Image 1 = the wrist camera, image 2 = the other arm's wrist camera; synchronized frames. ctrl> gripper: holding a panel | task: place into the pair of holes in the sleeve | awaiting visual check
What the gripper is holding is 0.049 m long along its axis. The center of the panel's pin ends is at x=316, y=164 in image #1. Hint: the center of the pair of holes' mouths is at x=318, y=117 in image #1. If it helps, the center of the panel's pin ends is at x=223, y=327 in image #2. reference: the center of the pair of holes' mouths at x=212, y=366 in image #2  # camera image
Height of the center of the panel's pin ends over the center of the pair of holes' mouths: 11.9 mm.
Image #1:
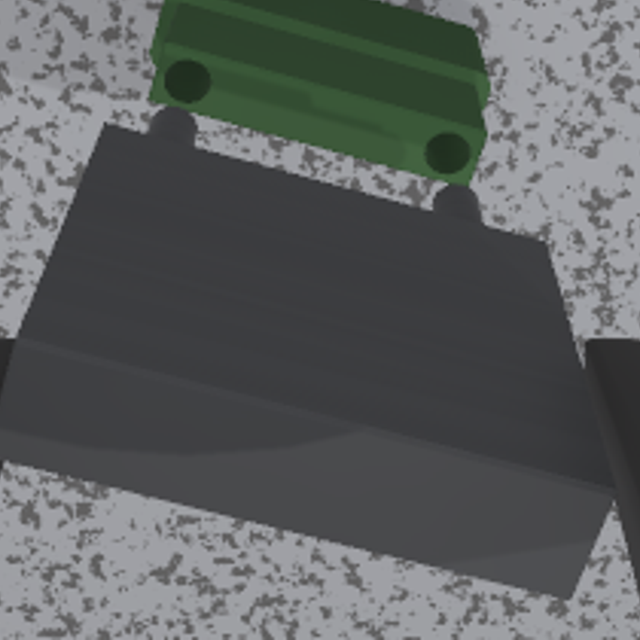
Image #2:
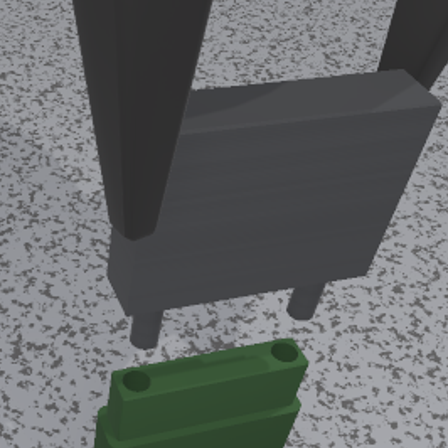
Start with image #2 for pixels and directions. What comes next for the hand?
It's lined up and straight, so guide it straight in.
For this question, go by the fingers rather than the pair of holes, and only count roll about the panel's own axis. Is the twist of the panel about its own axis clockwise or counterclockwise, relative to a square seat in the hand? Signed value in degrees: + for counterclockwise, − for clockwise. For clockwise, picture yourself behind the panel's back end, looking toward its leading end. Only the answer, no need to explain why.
-17
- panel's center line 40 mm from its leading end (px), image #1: x=306, y=395
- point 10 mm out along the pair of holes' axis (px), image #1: x=316, y=155
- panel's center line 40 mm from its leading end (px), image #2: x=272, y=153
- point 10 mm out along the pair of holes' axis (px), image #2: x=221, y=333
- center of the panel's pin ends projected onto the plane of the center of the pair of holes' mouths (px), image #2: x=212, y=366
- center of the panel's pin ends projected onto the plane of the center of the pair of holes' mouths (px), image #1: x=318, y=118
